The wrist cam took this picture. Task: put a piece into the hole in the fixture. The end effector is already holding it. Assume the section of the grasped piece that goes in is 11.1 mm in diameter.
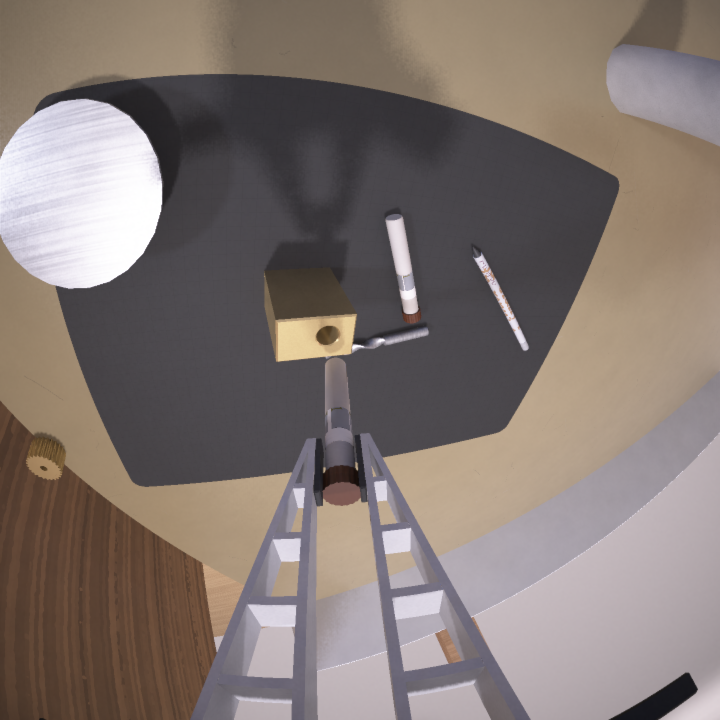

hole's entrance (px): (327, 336)
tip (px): (335, 365)
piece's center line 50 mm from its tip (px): (338, 431)
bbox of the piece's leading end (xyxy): [325, 357, 345, 373]
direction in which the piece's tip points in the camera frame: [-0.08, -0.53, 0.85]
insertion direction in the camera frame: [-0.31, -0.62, 0.72]
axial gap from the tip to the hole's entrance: 12 mm
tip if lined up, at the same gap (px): (333, 350)
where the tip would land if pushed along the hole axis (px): (329, 351)
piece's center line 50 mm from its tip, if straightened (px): (366, 439)
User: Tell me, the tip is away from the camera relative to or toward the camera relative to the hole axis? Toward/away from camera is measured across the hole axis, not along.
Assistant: away
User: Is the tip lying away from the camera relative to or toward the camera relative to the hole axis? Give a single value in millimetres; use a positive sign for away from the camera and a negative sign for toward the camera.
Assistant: +10
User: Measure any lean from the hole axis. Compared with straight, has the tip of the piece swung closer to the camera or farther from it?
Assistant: farther
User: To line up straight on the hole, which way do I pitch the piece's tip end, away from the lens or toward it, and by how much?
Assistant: Toward the lens, 12°
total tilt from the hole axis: 16 degrees
